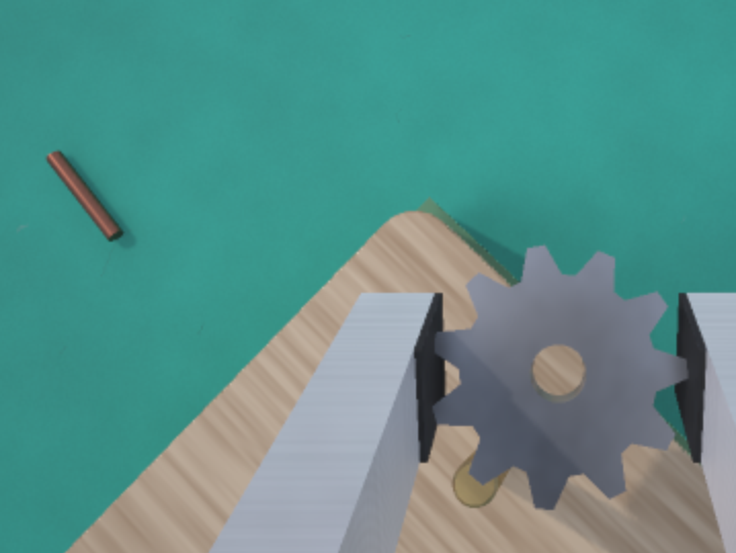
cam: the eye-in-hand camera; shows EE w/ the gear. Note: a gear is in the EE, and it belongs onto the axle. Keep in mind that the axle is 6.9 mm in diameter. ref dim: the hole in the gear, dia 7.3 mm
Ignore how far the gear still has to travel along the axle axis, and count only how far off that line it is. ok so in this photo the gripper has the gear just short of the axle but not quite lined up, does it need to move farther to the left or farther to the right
farther to the left
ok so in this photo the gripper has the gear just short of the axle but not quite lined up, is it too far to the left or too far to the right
too far to the right
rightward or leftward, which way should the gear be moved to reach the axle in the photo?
leftward
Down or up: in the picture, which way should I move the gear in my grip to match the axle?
down
